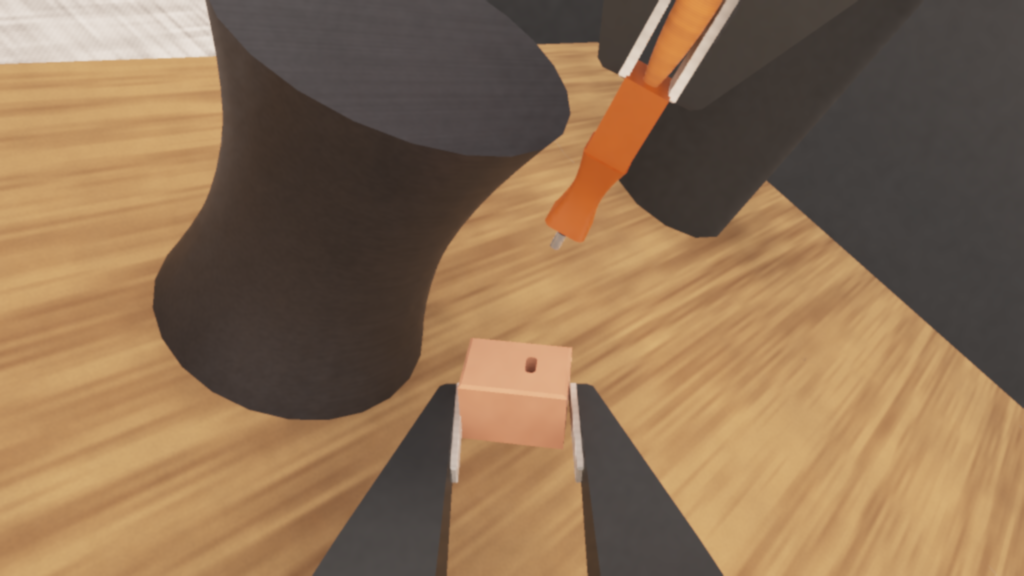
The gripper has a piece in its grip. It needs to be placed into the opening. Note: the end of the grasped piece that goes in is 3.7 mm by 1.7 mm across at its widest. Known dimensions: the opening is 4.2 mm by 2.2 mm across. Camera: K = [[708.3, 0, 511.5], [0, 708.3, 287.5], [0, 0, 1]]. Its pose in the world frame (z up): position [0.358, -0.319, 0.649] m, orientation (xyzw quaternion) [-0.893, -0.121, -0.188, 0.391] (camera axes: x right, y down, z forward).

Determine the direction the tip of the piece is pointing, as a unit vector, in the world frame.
[0.08, 0.07, -0.99]
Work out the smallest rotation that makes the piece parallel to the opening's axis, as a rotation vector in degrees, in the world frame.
[-5, -21, -2]
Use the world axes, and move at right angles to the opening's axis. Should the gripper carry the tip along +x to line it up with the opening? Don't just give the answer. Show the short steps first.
Move right ≈ -3.9 mm, along [0.90, 0.01, 0.43]
Move to the far side ≈ 1.0 mm, along [0.00, 1.00, -0.03]
x: -3.9 × 0.9 + 1.0 × 0.0 = -3.5 mm
Final answer: No
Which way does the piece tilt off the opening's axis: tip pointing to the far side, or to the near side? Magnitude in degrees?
Far side, 6°
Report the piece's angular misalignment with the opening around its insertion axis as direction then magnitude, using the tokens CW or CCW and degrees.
CW 12
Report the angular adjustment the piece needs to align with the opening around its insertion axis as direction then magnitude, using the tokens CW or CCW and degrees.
CCW 12
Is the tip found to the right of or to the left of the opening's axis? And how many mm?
Right, 3.9 mm
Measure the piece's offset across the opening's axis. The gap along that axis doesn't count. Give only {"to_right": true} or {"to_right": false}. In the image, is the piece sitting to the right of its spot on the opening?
{"to_right": true}
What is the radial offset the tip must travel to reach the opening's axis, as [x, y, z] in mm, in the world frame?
[-3.5, 1.0, -1.7]
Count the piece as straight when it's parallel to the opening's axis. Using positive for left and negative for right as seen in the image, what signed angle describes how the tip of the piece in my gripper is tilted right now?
21°
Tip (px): (556, 242)
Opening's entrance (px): (531, 364)
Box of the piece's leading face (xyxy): [549, 235, 563, 250]
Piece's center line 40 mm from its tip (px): (678, 34)
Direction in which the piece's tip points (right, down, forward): [-0.35, 0.63, 0.69]
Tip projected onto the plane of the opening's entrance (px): (550, 369)
